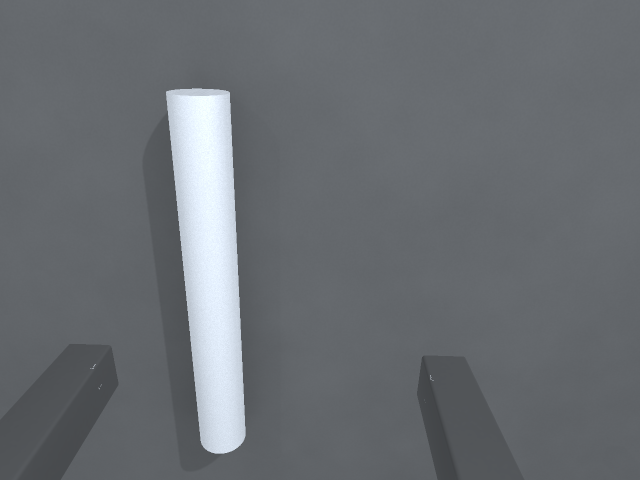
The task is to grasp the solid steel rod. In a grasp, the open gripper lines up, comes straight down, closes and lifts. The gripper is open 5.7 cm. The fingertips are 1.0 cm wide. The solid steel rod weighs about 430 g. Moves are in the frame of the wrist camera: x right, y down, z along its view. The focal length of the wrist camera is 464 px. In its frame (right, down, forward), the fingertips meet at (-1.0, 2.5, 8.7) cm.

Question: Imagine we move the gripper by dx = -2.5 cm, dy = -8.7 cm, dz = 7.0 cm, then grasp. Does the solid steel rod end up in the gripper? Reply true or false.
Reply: false

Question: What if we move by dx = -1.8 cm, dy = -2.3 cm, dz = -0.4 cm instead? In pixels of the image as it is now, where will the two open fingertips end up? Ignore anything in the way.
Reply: (5, 242) and (324, 252)

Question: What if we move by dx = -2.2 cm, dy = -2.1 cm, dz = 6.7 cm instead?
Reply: (137, 249) and (309, 254)

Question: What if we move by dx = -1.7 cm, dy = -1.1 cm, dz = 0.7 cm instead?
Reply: (48, 302) and (328, 311)

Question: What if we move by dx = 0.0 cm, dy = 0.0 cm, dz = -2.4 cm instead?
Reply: (39, 412) and (456, 427)

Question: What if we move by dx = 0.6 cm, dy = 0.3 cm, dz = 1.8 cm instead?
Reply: (177, 356) and (430, 365)

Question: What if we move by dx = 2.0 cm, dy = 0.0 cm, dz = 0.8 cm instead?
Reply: (227, 355) and (507, 364)

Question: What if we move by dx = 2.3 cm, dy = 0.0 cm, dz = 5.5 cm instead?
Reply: (269, 317) and (456, 323)
